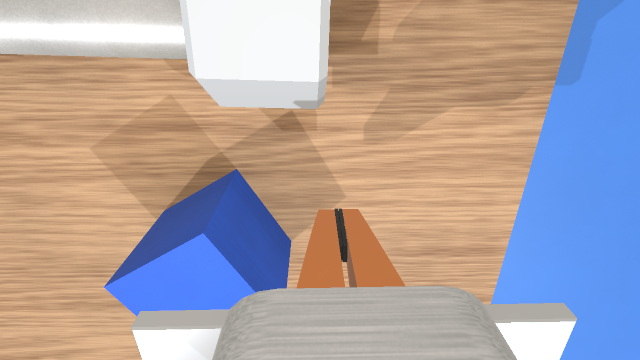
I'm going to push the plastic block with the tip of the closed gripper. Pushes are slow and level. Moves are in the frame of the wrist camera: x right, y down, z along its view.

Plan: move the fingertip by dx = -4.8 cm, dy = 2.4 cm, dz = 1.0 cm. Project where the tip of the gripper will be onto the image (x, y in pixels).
[231, 266]

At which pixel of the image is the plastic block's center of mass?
[215, 259]

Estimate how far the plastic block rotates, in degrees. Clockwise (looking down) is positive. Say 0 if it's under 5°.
0

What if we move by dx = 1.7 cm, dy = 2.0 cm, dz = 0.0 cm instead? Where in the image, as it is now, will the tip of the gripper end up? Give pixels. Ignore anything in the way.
[376, 262]

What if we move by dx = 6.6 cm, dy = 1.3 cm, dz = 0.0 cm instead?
[494, 245]

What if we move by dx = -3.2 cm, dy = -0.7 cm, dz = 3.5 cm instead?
[273, 195]

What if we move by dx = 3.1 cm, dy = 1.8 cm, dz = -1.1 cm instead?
[417, 264]

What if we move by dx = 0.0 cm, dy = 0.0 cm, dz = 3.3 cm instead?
[334, 209]

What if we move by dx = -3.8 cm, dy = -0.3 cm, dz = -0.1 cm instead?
[249, 209]

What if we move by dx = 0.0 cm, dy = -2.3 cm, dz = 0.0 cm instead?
[338, 161]
